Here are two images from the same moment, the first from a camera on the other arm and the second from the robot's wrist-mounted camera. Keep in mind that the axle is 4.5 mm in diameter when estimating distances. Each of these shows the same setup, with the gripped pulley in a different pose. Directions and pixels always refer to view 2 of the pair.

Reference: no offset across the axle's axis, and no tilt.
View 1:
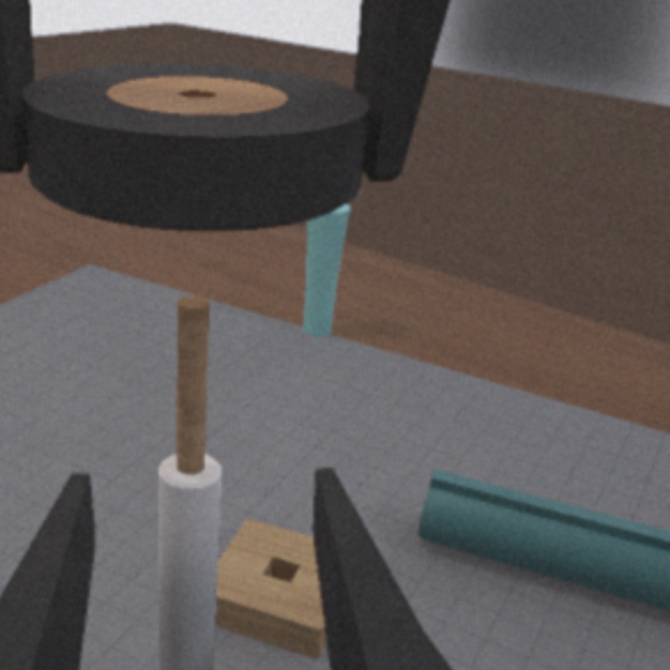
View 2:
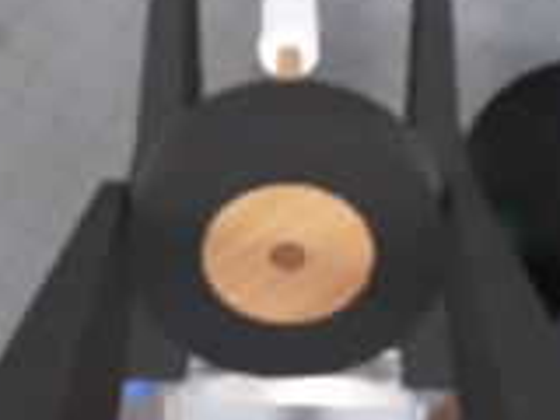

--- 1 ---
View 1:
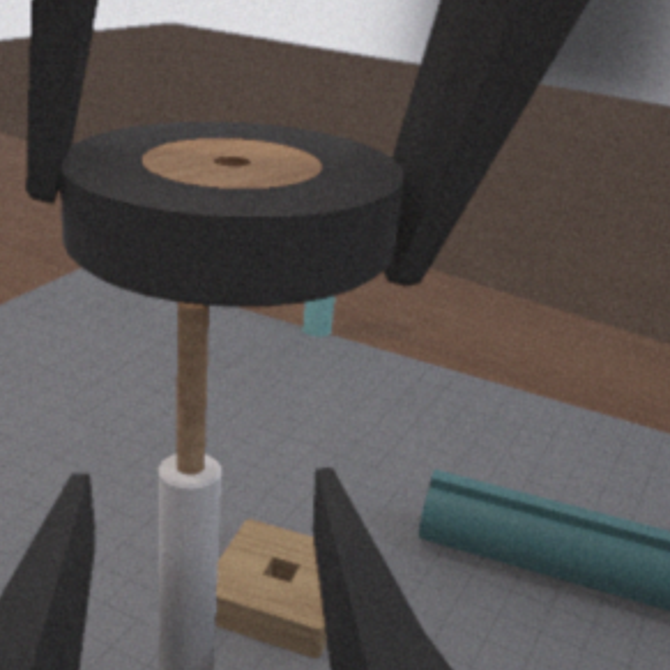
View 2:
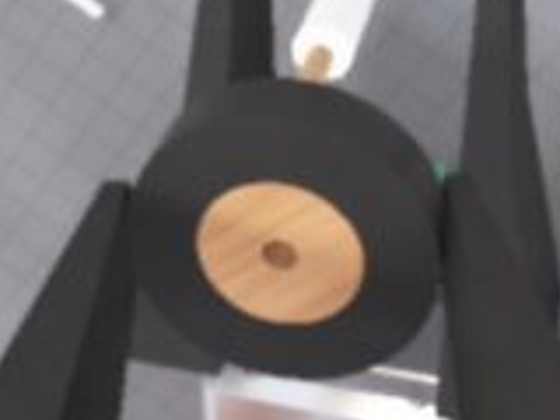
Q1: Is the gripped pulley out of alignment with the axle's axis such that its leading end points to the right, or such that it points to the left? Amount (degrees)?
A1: 0.0°
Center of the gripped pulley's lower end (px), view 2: (297,209)
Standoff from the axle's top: 10.3 mm

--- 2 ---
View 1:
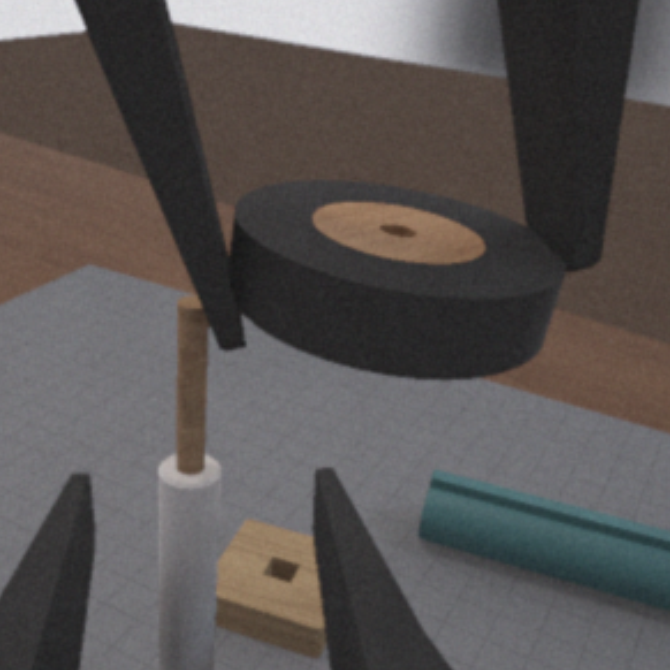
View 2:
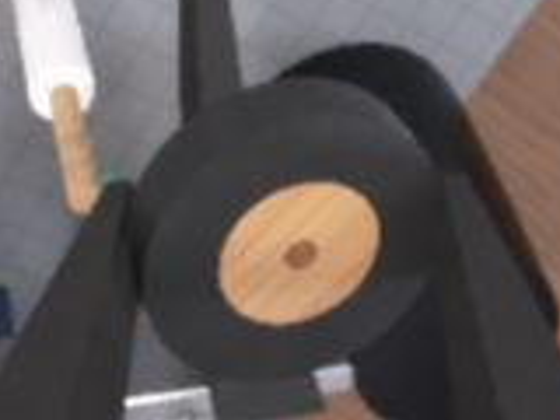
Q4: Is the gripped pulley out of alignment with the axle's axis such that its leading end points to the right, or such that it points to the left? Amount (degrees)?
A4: Left, 4.7°
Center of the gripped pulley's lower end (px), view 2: (274,209)
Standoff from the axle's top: 2.3 mm
